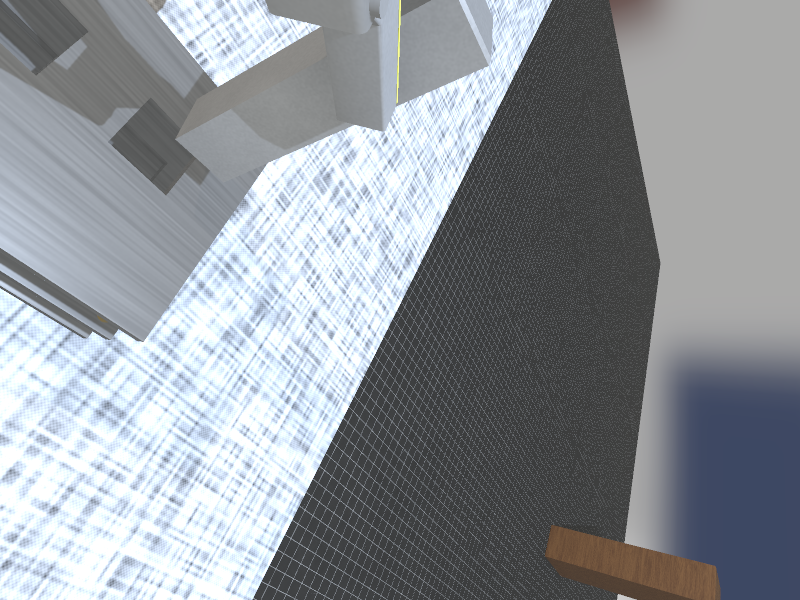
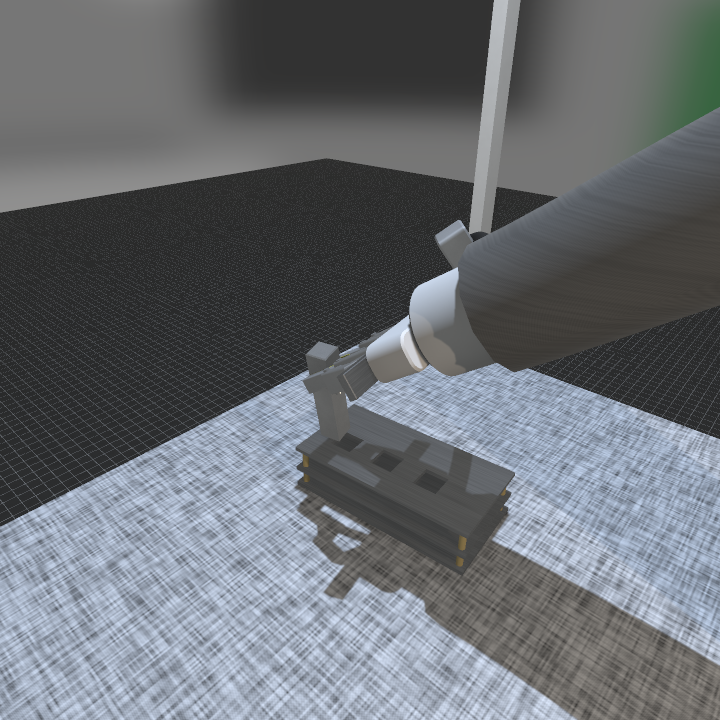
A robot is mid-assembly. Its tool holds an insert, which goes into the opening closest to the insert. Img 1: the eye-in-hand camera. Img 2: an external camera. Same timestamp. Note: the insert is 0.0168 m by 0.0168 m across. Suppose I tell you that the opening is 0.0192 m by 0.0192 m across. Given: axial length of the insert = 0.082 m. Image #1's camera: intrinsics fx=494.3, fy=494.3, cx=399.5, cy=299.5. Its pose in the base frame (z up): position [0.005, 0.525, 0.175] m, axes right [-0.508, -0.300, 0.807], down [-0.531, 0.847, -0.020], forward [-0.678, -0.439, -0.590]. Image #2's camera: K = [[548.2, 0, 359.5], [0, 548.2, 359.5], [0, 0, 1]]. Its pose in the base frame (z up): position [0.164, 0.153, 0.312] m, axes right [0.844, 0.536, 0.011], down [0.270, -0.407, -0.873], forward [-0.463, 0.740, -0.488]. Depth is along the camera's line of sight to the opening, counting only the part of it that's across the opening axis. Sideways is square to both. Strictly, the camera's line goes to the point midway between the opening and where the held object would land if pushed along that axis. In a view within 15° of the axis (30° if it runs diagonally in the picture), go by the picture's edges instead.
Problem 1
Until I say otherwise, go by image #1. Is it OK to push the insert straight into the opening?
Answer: Not yet. Tilt the insert's tail end 5° down in the image and 10° closer to the camera, pivoting on its tip. Roll it 6° clockwise, as seen from its tail end. Shift the insert 3 mm up in the image and 8 mm closer to the camera. Then guide it straight in.
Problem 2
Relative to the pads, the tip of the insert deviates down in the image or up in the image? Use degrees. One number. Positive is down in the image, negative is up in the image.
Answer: 11
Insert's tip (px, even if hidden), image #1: (208, 142)
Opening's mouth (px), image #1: (158, 146)
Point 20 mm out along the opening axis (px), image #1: (198, 131)
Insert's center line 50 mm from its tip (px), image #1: (349, 70)
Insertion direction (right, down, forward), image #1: [-0.81, 0.02, 0.59]
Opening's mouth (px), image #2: (347, 441)
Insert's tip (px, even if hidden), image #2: (336, 431)
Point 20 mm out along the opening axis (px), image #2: (347, 421)
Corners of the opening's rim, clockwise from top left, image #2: (330, 442), (345, 431), (363, 440), (349, 452)
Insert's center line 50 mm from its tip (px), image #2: (327, 384)
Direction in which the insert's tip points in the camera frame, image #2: [0.10, 0.78, 0.62]
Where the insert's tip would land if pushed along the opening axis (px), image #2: (336, 442)
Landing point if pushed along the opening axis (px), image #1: (187, 149)
